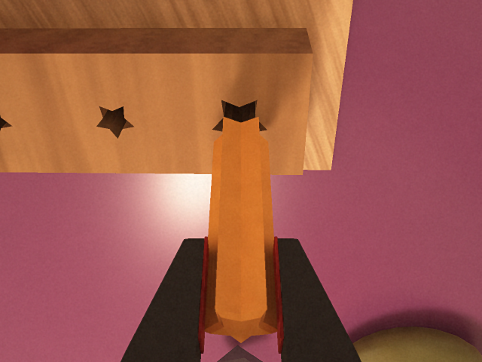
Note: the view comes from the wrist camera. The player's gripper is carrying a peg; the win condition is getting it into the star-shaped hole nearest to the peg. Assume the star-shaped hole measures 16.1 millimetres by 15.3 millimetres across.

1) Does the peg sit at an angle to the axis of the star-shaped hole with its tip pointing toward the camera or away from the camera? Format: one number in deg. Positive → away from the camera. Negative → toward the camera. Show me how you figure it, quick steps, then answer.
If it were straight, the peg would be seen about 30° from end-on
It's seen about 41° from end-on
Its tail end leans 41 - 30 = 11° away from the camera, so its tip points toward the camera
So: -11
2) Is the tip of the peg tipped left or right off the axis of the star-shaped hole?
Left
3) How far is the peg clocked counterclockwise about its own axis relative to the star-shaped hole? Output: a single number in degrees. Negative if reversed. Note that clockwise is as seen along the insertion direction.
-1
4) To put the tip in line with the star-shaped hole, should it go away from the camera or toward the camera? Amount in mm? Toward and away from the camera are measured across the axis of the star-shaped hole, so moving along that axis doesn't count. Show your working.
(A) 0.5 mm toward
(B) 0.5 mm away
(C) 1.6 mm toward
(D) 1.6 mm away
Tip at (241, 132), star-shaped hole at (239, 121)
Gap along the axis ≈ 3.5 mm
Pushed straight in, it lands at (241, 126)
Its miss has a component of 4.9 px away from the camera
Scale that way ≈ 3.07 px/mm
Offset = 4.9 / 3.07 = 1.6 mm
So: C
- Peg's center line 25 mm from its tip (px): (241, 200)
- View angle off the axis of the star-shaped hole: 29°
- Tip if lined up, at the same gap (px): (239, 127)
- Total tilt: 11°
